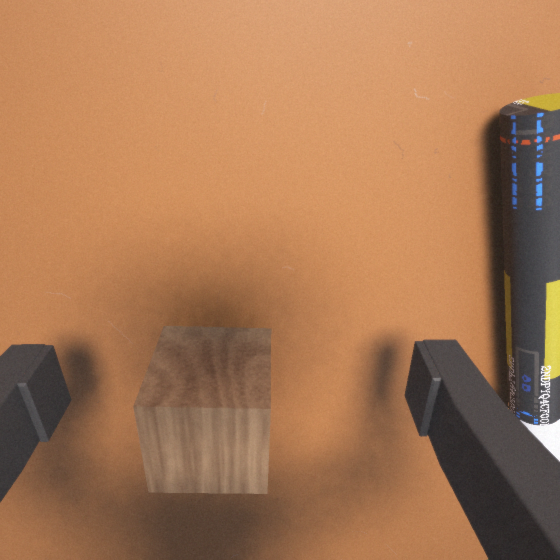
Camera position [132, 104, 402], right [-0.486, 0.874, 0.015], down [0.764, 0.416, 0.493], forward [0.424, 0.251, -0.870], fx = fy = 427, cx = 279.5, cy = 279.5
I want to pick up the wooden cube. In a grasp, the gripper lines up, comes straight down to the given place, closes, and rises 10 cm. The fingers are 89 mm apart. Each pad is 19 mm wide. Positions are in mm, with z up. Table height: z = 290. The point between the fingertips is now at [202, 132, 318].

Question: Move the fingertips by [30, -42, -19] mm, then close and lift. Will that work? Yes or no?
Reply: No

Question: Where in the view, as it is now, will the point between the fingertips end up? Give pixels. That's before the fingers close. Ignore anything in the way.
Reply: [72, 346]

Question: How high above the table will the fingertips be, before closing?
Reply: 9 mm
